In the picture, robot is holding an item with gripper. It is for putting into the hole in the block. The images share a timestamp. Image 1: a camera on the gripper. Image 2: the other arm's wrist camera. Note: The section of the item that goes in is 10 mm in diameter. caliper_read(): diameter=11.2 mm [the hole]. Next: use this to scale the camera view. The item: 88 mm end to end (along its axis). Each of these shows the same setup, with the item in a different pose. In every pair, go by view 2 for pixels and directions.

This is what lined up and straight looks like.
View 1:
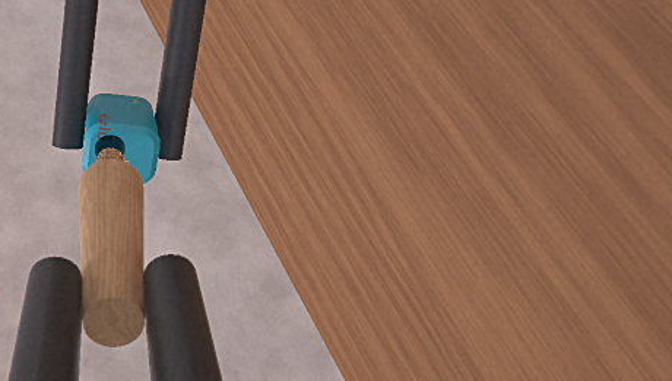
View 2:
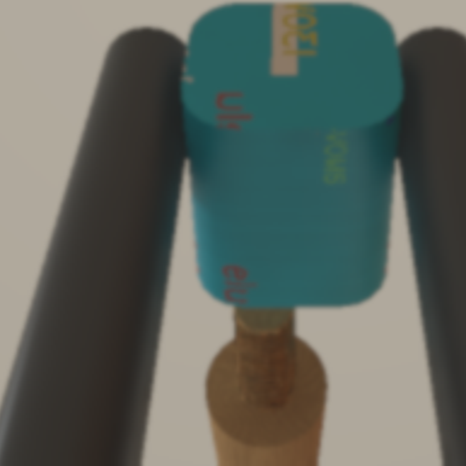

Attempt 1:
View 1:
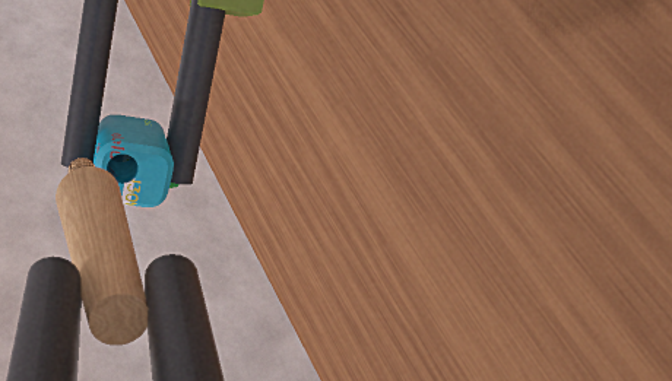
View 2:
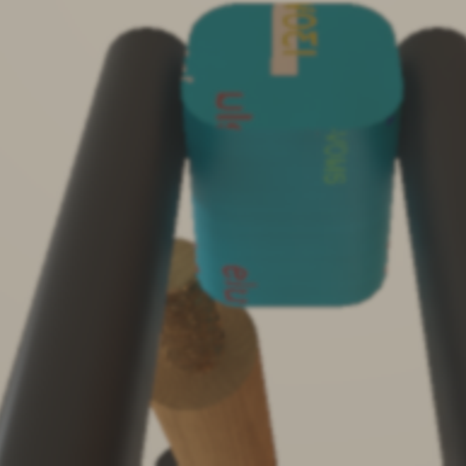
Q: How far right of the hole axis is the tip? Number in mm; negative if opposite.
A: -13.8
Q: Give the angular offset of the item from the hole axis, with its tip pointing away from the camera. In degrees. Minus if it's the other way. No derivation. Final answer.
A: 1
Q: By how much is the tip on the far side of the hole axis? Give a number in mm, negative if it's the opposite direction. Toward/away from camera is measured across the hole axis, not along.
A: 3.4
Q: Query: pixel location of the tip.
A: [170, 263]
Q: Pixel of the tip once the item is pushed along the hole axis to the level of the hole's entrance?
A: [169, 250]

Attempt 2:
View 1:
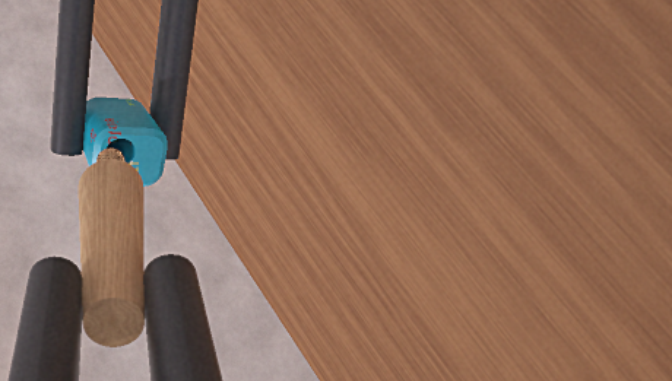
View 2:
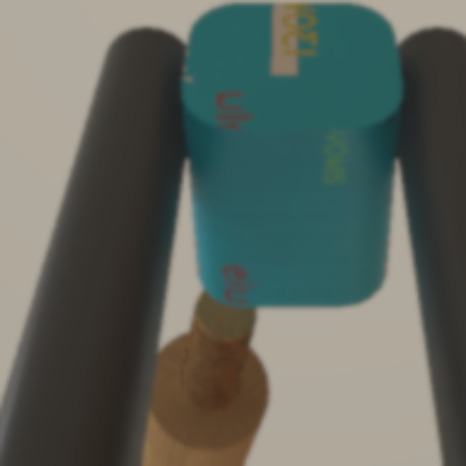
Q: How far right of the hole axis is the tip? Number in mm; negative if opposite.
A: -5.8
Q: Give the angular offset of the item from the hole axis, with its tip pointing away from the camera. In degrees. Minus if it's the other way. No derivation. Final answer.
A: -2
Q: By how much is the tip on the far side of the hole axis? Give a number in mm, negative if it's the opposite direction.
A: -0.6
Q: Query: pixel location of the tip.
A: [226, 308]
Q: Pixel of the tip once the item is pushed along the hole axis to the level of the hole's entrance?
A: [224, 266]

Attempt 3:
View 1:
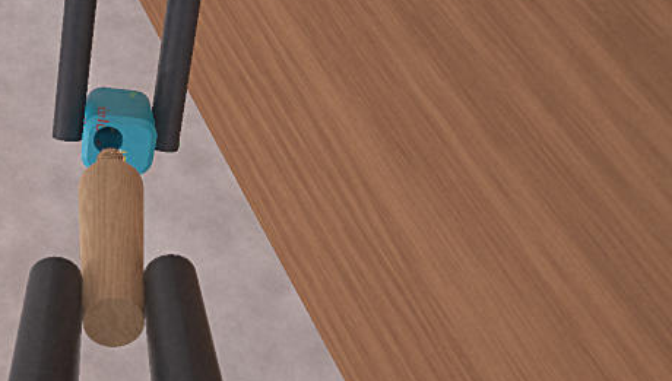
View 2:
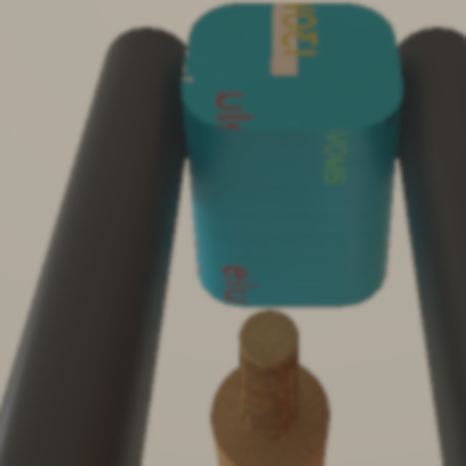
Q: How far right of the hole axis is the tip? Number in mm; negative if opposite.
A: 0.6
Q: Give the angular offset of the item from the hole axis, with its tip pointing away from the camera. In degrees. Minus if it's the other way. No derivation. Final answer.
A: 0
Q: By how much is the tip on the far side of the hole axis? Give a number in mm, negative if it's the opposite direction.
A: -0.1
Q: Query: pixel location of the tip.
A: [268, 335]
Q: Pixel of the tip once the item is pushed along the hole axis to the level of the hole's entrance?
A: [267, 260]

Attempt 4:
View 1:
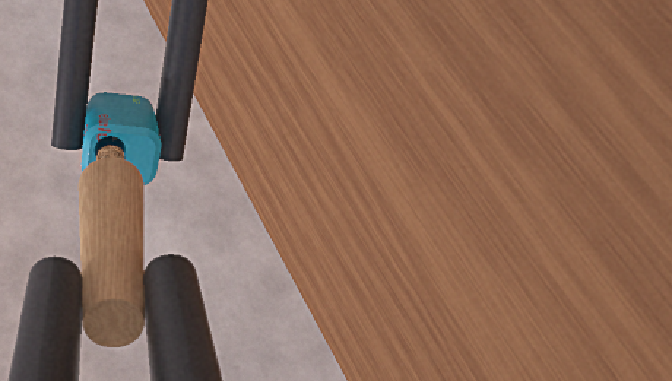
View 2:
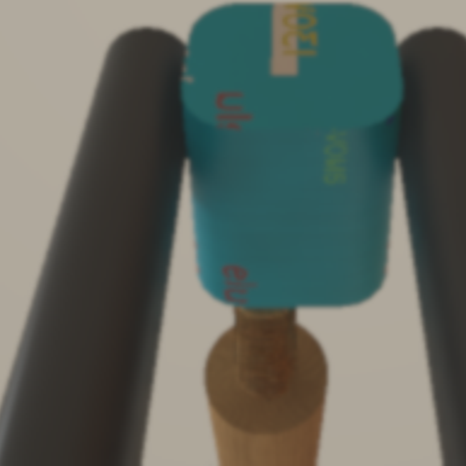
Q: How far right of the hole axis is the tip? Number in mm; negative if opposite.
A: 0.1
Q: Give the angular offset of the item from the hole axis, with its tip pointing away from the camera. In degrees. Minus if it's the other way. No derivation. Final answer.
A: 0
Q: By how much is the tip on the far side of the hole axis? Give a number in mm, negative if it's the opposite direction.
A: -0.1
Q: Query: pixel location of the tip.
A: [264, 288]
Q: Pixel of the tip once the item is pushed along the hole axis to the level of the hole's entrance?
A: [263, 261]
